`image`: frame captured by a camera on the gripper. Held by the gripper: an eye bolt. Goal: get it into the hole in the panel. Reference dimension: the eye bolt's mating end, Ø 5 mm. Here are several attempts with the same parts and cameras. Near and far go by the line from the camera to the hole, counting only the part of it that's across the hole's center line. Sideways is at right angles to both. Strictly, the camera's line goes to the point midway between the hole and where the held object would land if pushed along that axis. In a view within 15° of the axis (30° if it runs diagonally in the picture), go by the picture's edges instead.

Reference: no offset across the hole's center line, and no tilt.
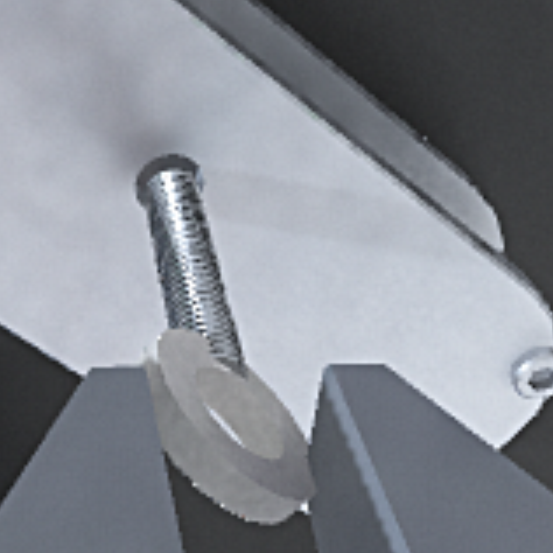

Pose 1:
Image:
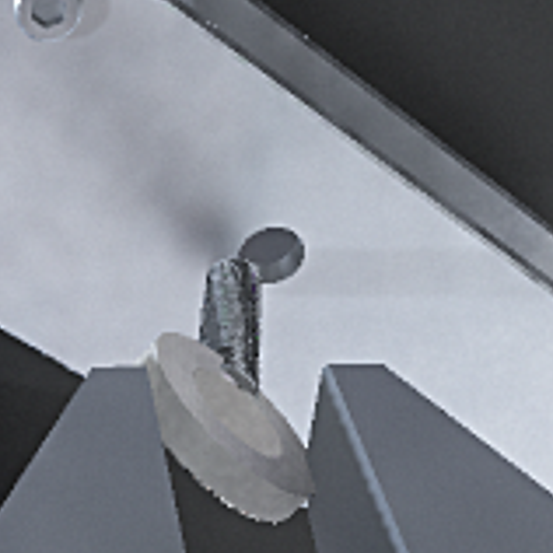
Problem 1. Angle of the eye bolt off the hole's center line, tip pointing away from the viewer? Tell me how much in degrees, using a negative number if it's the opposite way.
17.7
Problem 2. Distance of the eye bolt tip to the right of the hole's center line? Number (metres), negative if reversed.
-0.0039
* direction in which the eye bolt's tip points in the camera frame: [0.19, -0.43, 0.88]

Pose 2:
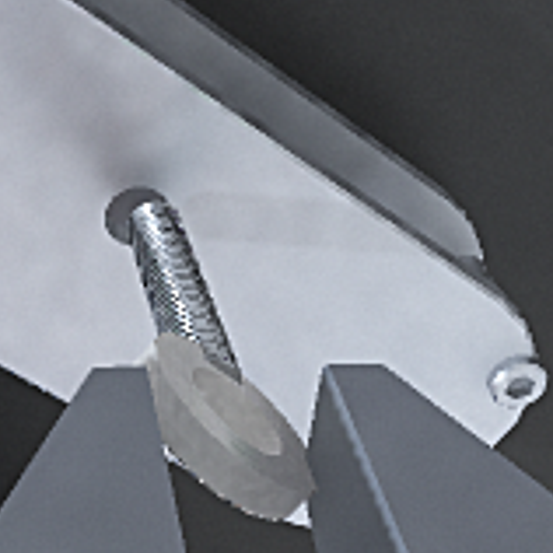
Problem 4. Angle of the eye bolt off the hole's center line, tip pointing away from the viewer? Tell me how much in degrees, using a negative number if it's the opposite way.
4.5
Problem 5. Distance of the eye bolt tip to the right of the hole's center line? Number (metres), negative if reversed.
0.0013
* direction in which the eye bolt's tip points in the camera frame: [-0.04, -0.57, 0.82]

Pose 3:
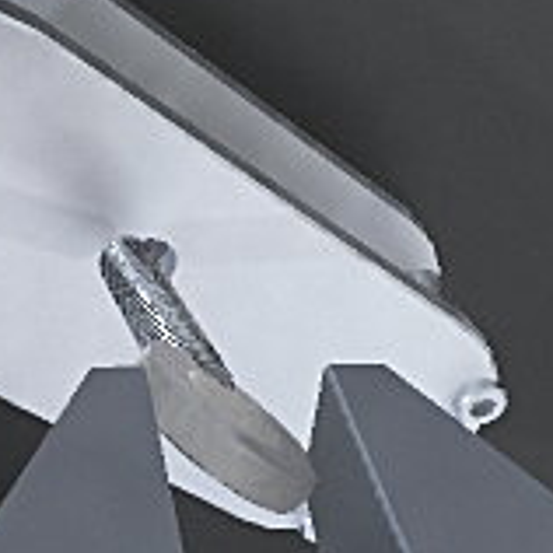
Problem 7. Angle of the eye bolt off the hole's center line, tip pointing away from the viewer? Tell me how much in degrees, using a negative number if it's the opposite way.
15.7
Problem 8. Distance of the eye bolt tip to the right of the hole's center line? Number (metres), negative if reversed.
-0.0017
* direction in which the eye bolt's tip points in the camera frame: [-0.12, -0.48, 0.87]

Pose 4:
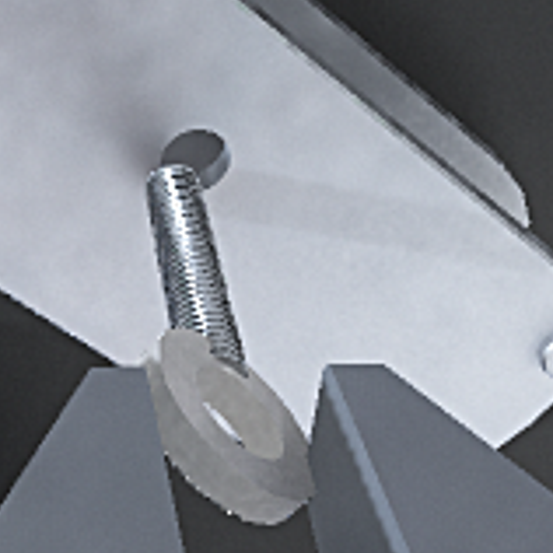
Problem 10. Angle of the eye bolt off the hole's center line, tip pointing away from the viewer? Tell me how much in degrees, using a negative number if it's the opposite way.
0.0
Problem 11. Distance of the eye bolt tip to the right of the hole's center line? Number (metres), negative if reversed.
-0.0024
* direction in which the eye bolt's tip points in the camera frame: [-0.01, -0.66, 0.75]

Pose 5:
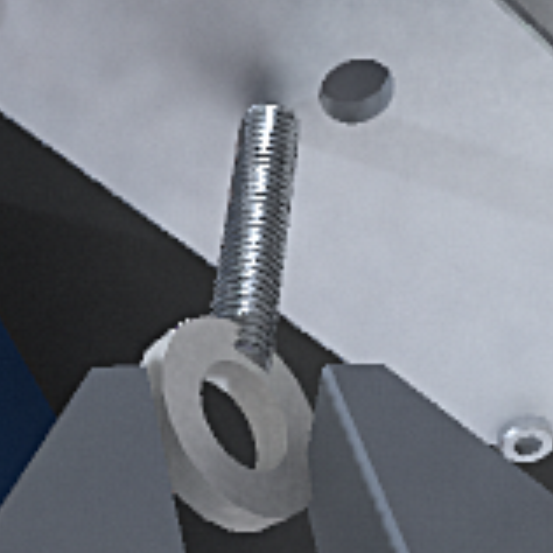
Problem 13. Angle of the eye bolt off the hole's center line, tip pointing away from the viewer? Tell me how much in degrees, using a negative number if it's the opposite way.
-4.8
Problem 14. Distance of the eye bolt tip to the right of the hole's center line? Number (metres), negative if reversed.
-0.0073
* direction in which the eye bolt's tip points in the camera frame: [0.21, -0.79, 0.58]

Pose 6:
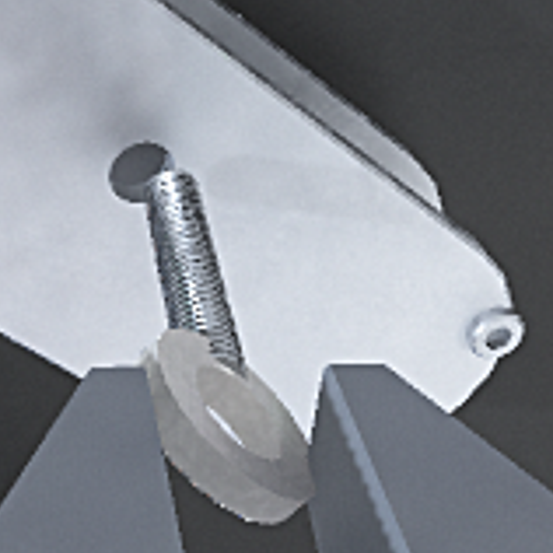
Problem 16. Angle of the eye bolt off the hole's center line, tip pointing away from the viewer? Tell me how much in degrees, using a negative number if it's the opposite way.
3.0
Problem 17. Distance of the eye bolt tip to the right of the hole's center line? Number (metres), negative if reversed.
0.0016
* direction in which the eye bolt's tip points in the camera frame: [-0.01, -0.65, 0.76]

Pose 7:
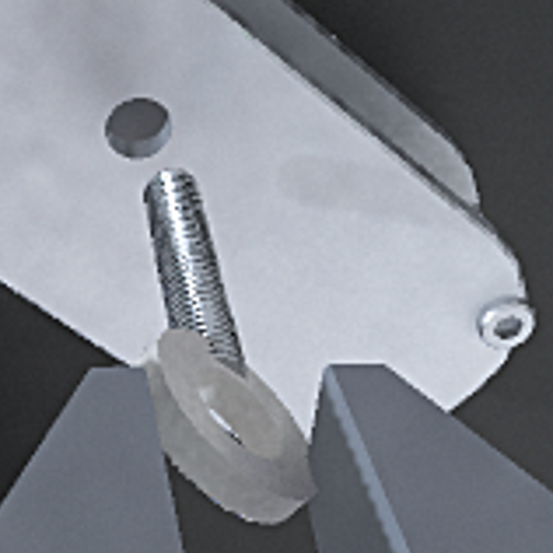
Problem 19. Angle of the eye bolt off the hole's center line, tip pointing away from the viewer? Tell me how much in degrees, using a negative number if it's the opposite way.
0.3
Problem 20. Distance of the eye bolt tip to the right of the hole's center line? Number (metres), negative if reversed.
0.0020
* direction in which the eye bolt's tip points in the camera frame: [-0.01, -0.65, 0.76]
